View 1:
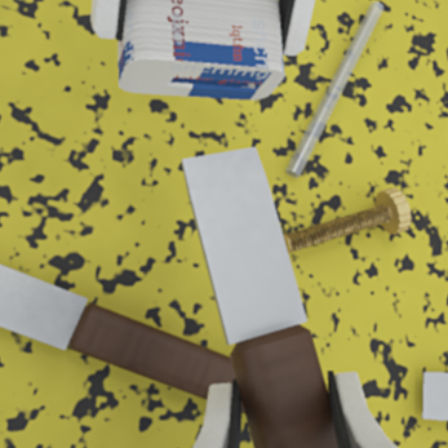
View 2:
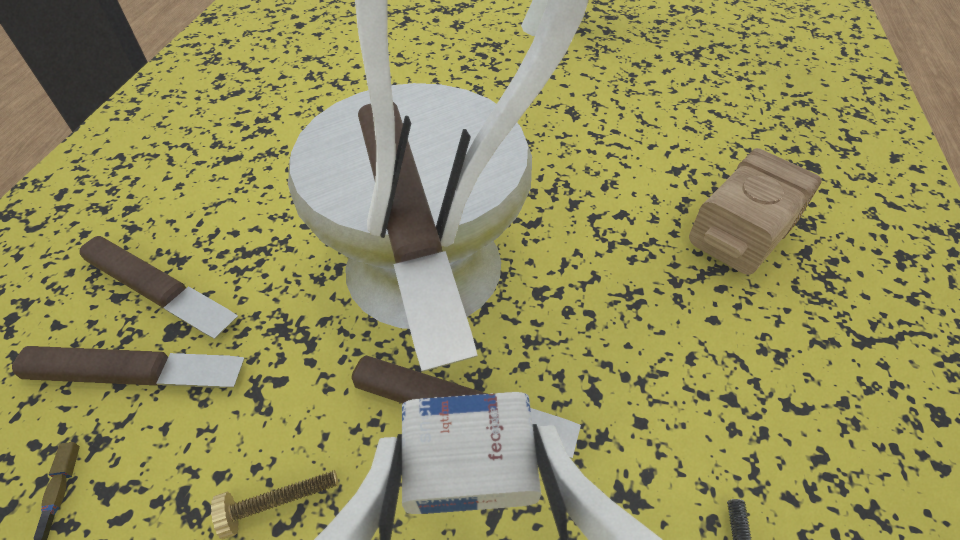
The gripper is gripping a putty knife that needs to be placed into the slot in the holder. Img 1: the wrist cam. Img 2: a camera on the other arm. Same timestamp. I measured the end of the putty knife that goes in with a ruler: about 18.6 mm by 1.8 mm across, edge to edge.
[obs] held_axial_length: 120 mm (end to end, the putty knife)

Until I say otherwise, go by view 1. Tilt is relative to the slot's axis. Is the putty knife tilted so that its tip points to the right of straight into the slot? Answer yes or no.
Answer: no
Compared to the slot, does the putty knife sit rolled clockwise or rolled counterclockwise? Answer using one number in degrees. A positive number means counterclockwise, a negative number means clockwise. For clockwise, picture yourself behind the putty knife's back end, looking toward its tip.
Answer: -1.4
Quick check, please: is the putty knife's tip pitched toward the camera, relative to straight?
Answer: Yes
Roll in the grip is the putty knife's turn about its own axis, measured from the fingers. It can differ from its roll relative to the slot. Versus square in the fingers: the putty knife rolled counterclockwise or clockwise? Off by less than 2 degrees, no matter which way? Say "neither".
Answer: Clockwise
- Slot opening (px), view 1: (215, 85)
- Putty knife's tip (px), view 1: (219, 153)
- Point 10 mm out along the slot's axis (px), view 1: (218, 125)
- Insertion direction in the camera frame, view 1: [-0.09, -0.95, 0.30]
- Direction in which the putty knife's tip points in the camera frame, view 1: [-0.28, -0.94, 0.21]
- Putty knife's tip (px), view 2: (449, 363)
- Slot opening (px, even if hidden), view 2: (454, 409)
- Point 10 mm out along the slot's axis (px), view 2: (452, 377)
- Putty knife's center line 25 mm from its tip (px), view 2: (430, 297)
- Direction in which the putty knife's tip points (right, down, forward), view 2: [0.28, 0.80, -0.54]
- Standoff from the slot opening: 16 mm
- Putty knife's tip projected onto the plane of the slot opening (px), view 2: (452, 413)
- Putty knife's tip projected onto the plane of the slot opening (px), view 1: (215, 89)
